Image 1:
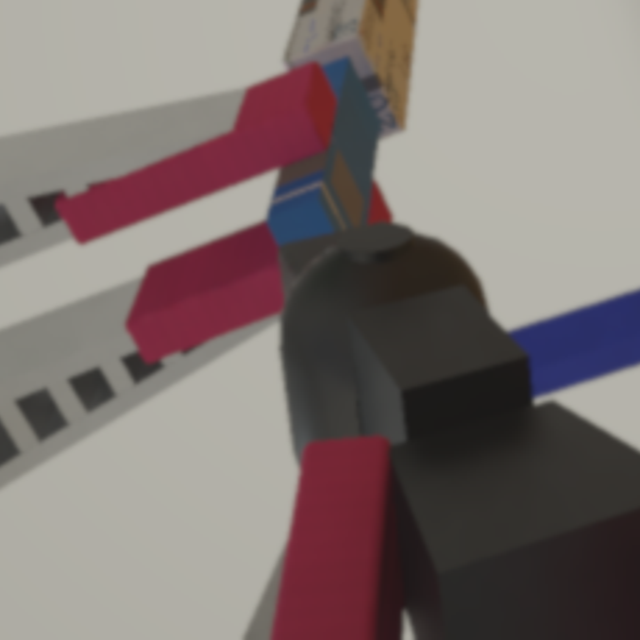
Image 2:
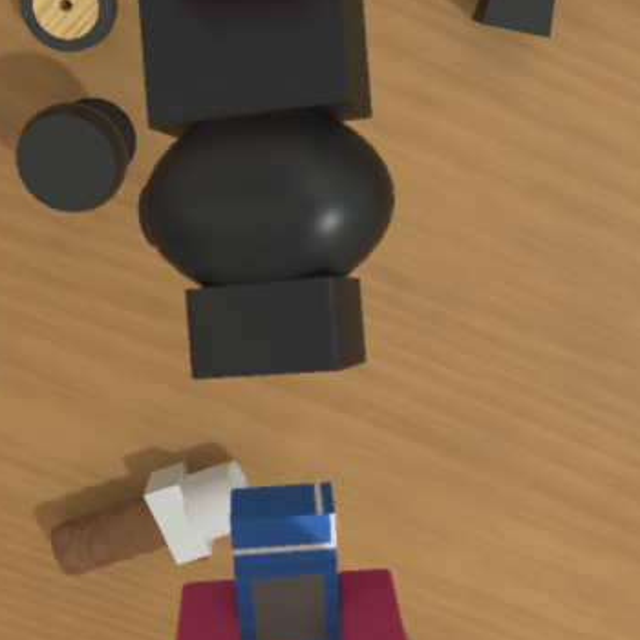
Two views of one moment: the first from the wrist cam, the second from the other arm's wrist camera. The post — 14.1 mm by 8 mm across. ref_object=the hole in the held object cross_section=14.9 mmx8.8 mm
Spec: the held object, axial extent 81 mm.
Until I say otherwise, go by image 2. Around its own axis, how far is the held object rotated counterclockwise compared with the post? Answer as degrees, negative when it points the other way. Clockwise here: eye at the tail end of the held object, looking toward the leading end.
-18

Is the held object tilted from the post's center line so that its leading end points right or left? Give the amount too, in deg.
1° right

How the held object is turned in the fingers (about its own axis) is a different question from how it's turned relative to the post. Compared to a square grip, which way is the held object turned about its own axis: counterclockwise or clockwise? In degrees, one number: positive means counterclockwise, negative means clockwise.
1

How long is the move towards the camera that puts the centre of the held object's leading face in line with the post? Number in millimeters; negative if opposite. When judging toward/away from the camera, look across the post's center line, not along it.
6

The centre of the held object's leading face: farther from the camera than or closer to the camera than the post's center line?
Farther

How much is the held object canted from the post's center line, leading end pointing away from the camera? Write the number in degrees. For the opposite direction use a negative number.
-21

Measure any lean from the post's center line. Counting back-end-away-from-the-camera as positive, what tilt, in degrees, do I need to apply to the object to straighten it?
-21 degrees

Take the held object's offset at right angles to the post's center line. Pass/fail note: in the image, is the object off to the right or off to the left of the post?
Off to the right
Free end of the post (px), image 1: (312, 250)
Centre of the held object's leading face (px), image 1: (342, 306)
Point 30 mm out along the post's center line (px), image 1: (287, 373)
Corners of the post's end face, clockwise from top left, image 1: (264, 219), (318, 199), (359, 281), (307, 300)
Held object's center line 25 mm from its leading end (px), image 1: (396, 384)
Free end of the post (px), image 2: (281, 500)
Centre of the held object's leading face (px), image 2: (281, 371)
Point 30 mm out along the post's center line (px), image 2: (268, 295)
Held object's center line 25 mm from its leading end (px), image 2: (267, 188)
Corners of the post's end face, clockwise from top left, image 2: (231, 488), (330, 481), (335, 513), (229, 520)
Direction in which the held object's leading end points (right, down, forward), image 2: [0.08, 1.00, 0.00]
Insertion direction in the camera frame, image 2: [0.04, 0.93, 0.36]
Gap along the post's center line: 17 mm
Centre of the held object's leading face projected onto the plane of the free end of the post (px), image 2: (288, 478)
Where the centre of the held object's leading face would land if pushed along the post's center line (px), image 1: (352, 242)

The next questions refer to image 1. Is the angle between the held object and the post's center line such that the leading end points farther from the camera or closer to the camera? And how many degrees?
13° farther

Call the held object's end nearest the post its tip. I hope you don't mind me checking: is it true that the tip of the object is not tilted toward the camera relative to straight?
Yes

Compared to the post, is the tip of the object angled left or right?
Left.

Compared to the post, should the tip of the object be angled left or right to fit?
Right.
